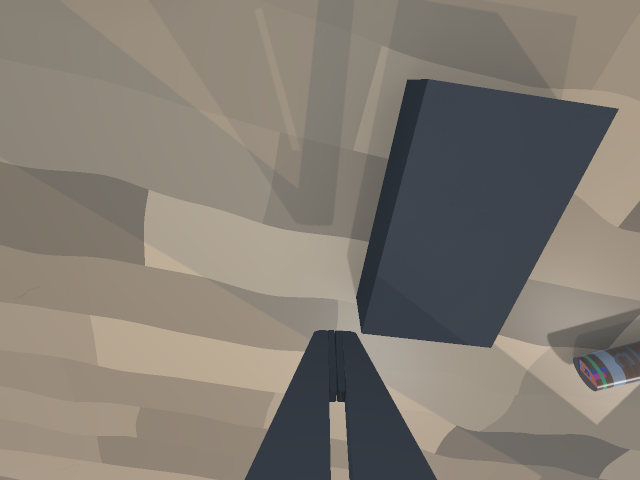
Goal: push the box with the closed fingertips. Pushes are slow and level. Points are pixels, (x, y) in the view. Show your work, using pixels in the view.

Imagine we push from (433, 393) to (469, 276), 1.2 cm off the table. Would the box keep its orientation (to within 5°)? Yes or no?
Center of mass: (453, 227)
Looking along the push, its line passes 1.1 cm right of the center of mass.
Pushing on the right turns it counterclockwise.
Answer: No
